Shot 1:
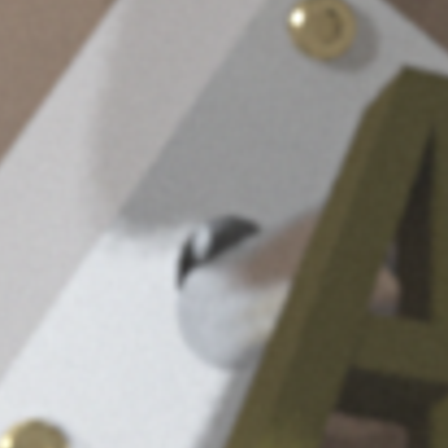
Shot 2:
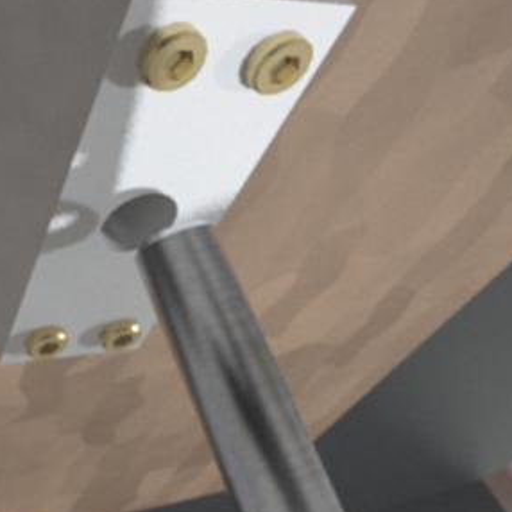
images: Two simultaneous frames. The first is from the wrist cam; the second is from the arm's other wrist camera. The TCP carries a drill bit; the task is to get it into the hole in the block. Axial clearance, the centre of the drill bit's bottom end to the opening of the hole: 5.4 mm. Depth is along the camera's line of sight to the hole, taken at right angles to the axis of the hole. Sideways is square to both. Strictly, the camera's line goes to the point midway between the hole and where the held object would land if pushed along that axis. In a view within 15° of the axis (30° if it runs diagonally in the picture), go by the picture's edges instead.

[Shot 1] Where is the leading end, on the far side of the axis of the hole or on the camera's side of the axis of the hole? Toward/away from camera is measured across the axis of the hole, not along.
Camera's side

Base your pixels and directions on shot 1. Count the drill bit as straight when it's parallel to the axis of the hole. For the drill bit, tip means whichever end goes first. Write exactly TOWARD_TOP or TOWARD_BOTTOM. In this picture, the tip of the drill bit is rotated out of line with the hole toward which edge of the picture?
TOWARD_BOTTOM

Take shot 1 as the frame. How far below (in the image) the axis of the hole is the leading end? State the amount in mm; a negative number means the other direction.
3.3
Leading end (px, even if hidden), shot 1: (224, 316)
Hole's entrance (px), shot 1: (228, 272)
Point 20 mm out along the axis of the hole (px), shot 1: (316, 315)
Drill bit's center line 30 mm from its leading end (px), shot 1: (392, 240)
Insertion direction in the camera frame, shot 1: [-0.35, 0.03, 0.94]
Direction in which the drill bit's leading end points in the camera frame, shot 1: [-0.39, 0.36, 0.85]
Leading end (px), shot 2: (171, 237)
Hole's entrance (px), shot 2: (138, 223)
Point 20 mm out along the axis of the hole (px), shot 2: (215, 368)
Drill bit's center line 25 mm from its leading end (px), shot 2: (267, 464)
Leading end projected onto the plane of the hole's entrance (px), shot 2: (151, 202)
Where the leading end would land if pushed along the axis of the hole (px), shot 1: (204, 304)
